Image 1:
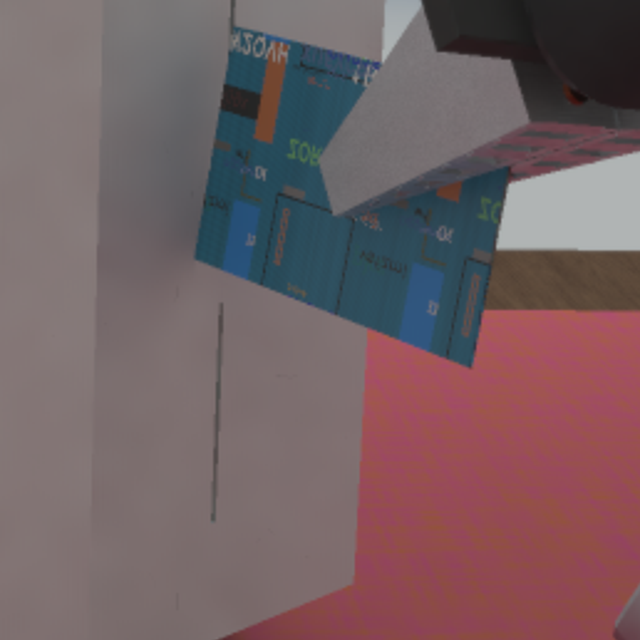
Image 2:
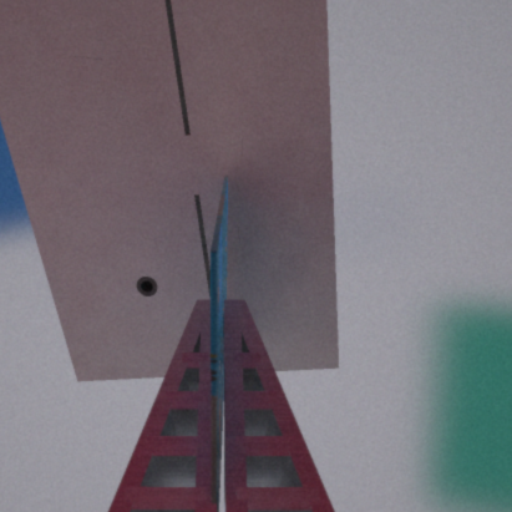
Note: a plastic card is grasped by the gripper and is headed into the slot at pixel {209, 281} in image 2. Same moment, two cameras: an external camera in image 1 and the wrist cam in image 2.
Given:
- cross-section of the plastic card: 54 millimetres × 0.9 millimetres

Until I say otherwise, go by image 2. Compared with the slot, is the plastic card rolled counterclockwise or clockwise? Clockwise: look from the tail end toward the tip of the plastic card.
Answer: Clockwise
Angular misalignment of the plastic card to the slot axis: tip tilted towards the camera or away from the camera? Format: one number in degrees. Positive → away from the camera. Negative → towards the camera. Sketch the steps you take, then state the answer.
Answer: If it were straight, the plastic card would be seen about 21° from end-on
It's seen about 16° from end-on
Its tail end leans 21 - 16 = 5° towards the camera, so its tip points away from the camera
Answer: 5
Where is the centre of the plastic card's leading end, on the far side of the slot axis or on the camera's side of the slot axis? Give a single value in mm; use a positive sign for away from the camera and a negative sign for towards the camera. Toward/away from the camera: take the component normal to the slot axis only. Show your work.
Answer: Image 2: tip at (225, 265), slot at (209, 281)
Image 1: tip at (214, 143), slot at (228, 117)
Let g be the gap along the axis, d the offset away from image 2's camera, and s the offset to the right in image 2
s ≈ 3.3 mm
In image 2 it looks -6.1 mm out along the axis: 0.39 g + 0.92 d - 0.02 s = -6.1
In image 1 it looks -2.0 mm out along the axis: 0.72 g + 0.14 d - 0.68 s = -2.0
Solving: g = 1.8 mm, d = -7.3 mm
Answer: -7.3
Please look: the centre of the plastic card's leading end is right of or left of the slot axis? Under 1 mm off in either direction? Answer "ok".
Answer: Right
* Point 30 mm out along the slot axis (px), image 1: (326, 136)
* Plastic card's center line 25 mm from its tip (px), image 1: (288, 167)
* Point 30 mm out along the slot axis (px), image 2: (194, 323)
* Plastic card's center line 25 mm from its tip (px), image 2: (223, 292)
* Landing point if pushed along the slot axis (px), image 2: (226, 263)
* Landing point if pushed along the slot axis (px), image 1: (209, 142)
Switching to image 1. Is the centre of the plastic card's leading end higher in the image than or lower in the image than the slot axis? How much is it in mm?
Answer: 6.5 mm lower
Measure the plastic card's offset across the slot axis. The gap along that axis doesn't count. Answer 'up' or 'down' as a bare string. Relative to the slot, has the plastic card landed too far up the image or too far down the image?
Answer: down
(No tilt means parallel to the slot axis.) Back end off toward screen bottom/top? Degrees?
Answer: Toward screen bottom, 4°
